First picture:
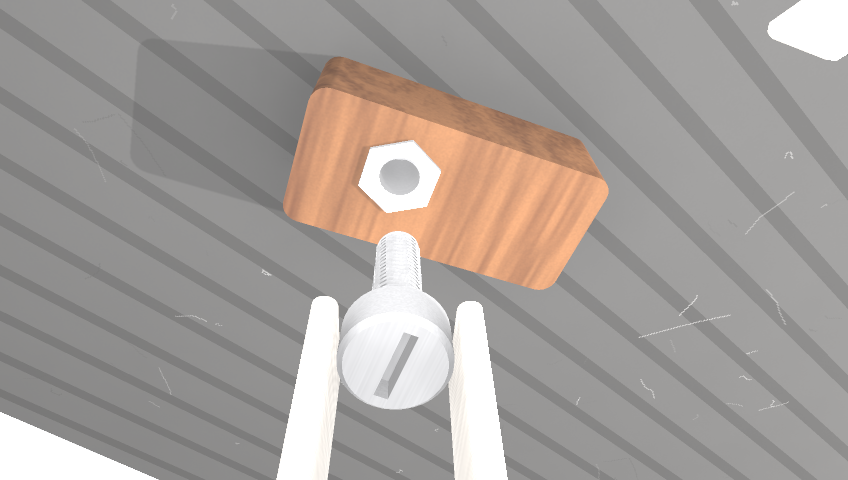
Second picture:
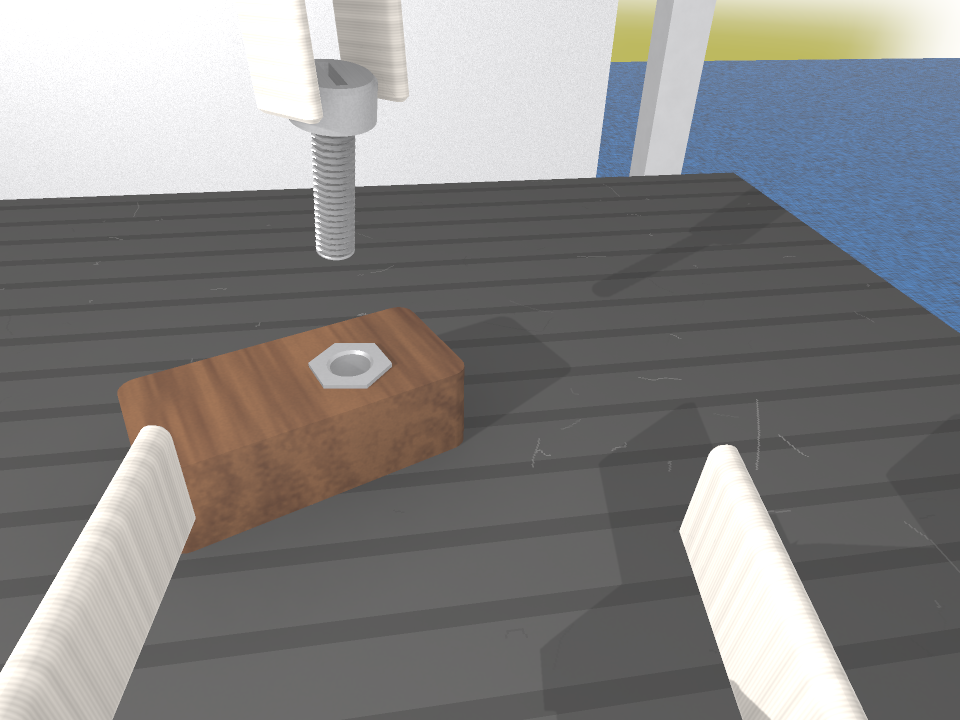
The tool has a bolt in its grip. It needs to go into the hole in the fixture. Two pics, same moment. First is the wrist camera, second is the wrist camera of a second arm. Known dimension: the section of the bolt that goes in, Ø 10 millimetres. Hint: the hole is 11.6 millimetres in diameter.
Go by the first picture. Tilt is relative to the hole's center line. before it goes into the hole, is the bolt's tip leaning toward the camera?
no
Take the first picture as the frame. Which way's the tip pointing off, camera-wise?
Away from the camera.
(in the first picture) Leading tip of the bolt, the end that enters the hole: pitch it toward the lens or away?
Toward the lens
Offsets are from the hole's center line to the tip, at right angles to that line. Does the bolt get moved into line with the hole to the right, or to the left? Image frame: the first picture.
left
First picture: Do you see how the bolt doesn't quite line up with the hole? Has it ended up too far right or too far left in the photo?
It's ended up too far right.
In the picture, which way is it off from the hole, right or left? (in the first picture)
right
